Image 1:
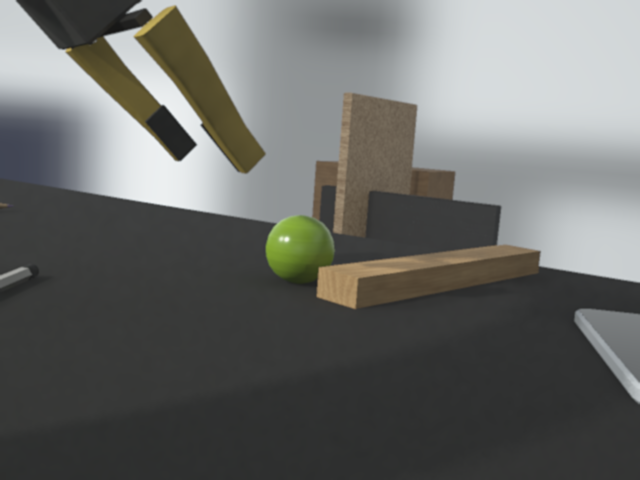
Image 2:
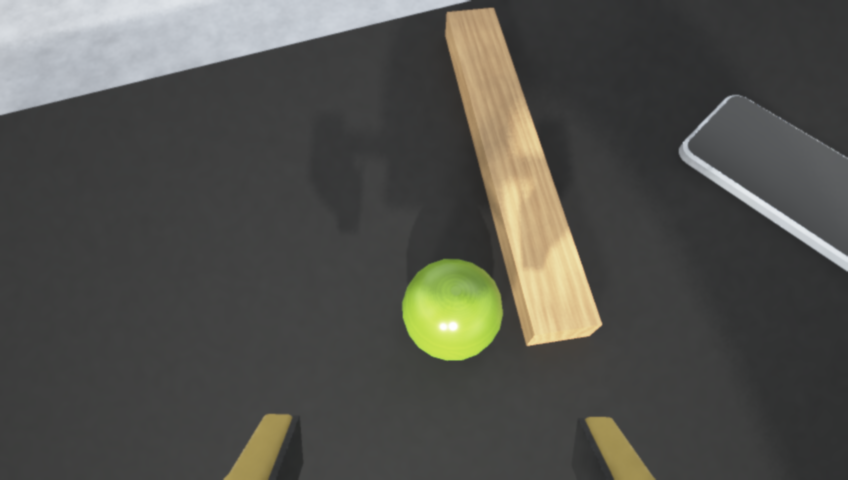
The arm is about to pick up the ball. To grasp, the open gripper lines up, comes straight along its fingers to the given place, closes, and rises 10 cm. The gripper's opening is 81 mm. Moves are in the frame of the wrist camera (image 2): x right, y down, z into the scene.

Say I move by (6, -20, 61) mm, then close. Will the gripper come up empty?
Yes.

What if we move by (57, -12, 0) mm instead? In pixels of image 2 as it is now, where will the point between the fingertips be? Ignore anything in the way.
(628, 401)

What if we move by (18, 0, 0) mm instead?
(500, 440)

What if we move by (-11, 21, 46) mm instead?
(406, 443)
